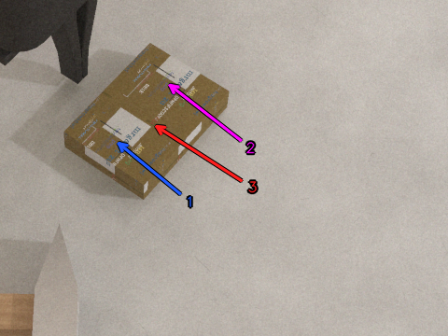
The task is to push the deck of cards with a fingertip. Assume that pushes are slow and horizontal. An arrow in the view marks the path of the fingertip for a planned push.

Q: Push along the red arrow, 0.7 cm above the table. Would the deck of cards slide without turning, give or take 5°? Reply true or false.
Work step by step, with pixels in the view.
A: The push goes from (241, 180) to (156, 126).
In the view, it goes mostly left.
The center of mass is at (146, 119).
The push's line passes through the center of mass.
Pushing left, through the center of mass, slides it with almost no turn.
Answer: true
